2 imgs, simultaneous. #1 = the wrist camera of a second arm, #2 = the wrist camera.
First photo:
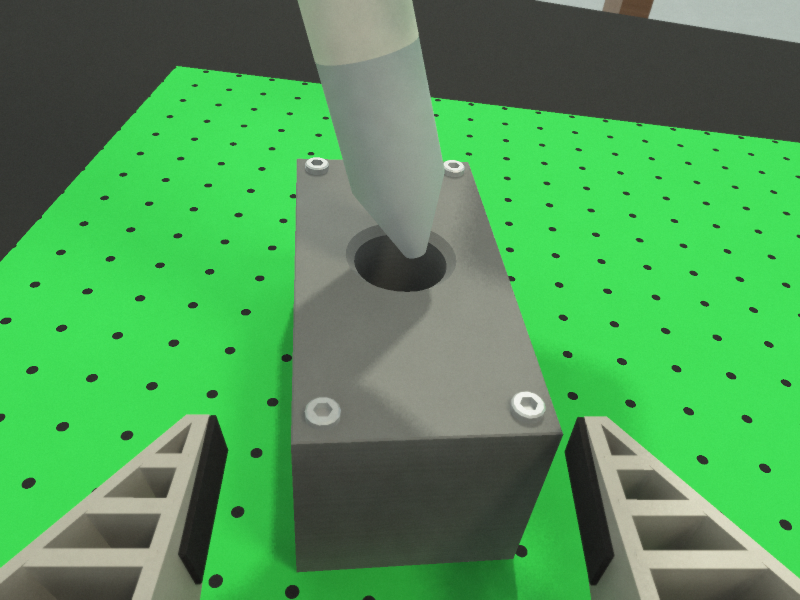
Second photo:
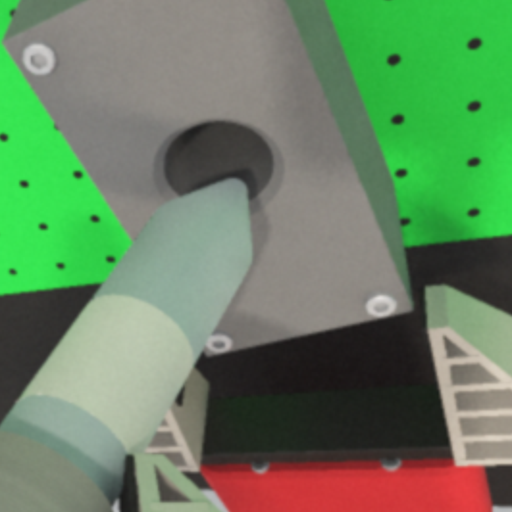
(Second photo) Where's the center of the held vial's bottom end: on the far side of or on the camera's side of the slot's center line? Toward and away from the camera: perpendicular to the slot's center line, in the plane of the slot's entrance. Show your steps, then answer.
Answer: The second photo: tip at [234, 188], slot at [217, 172]
The first photo: tip at [415, 252], slot at [401, 255]
Let g be the gap along the axis, d the offset away from the second photo's camera, and s the offset to the right in the second photo
s ≈ 3.6 mm
In the second photo it looks 3.0 mm out along the axis: 0.6 g + 0.8 d - 0.01 s = 3.0
In the first photo it looks 1.0 mm out along the axis: 0.79 g - 0.59 d - 0.16 s = 1.0
Solving: g = 3.1 mm, d = 1.5 mm
Final answer: Far side
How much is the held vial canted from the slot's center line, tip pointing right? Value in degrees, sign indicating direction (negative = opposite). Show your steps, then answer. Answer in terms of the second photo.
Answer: Tip at [234, 188]
50 mm back along its center line: [124, 359]
If it were straight, that would be at [224, 386]
The difference has a component of 101.8 px left
At about 6.35 px/mm, that's 101.8 / 6.35 = 16.0 mm
Its rear end leans asin(16.0 / 50) = 19° that way, so its tip points right
Final answer: +19
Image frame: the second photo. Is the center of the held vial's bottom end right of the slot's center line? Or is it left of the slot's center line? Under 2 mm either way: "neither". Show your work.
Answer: Tip at [234, 188], slot at [217, 172]
Gap along the axis ≈ 3.0 mm
Pushed straight in, it lands at [235, 179]
Its miss has a component of 18.3 px right
Scale that way ≈ 5.14 px/mm
Offset = 18.3 / 5.14 = 3.6 mm
Final answer: Right
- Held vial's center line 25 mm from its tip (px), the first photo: [390, 149]
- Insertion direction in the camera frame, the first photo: [-0.08, 0.74, 0.66]
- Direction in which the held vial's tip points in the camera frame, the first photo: [0.21, 0.81, 0.54]
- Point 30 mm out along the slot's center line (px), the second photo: [209, 277]
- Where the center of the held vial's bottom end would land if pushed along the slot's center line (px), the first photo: [413, 263]
